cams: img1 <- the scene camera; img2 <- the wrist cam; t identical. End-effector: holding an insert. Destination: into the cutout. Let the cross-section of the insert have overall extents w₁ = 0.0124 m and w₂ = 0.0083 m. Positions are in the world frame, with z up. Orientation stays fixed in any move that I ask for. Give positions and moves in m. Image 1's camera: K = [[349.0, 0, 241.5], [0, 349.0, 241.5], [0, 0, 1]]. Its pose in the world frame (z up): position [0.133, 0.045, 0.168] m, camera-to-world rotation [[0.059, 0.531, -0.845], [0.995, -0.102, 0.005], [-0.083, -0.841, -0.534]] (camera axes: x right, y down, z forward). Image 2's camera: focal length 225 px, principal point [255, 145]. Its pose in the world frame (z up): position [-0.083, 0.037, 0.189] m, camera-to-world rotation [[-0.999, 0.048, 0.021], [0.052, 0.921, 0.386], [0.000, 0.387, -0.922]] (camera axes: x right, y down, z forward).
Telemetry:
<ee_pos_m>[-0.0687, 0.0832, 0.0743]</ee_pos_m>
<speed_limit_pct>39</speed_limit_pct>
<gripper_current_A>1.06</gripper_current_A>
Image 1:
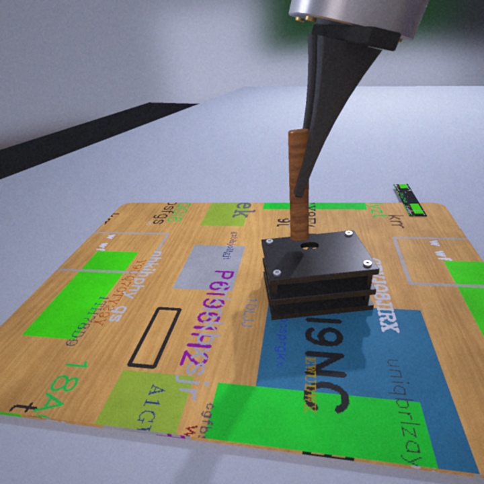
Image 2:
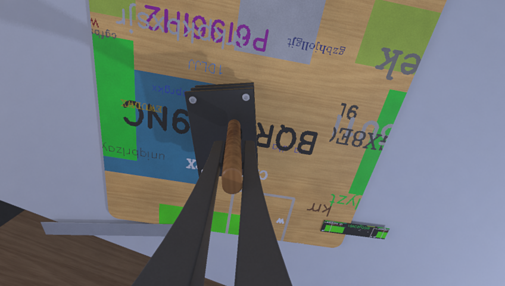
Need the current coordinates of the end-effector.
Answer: [-0.0687, 0.0832, 0.0743]
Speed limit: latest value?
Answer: 39%
